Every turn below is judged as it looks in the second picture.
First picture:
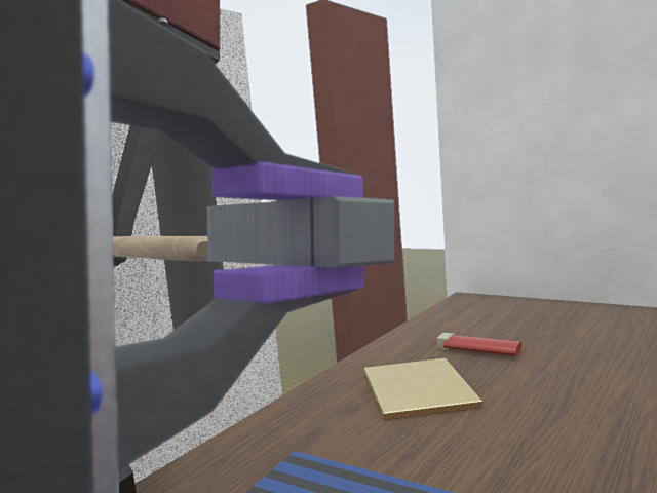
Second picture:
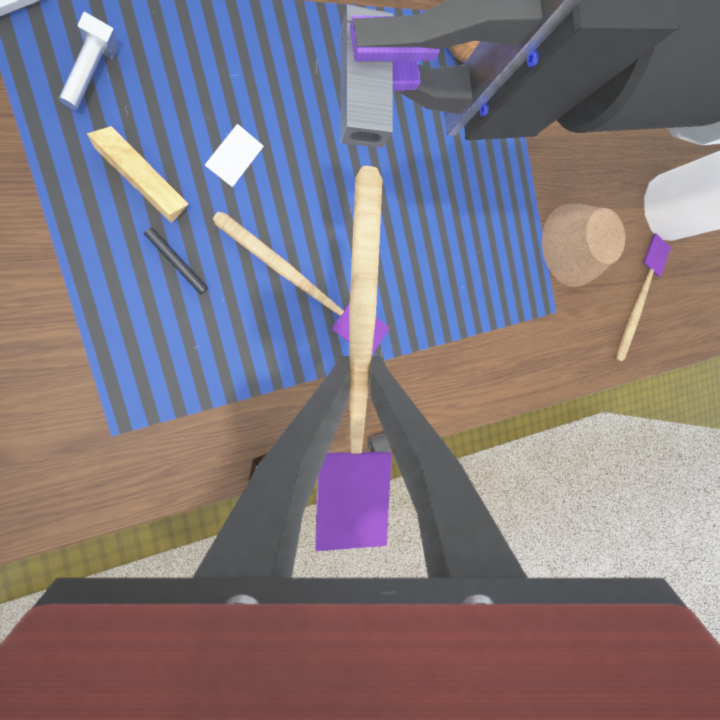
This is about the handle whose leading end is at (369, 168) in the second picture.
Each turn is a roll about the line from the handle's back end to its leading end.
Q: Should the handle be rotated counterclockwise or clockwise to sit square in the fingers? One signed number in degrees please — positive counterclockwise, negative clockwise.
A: 13
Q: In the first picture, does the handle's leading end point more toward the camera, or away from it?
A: toward
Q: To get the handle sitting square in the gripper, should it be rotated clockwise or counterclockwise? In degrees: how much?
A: counterclockwise, 13°
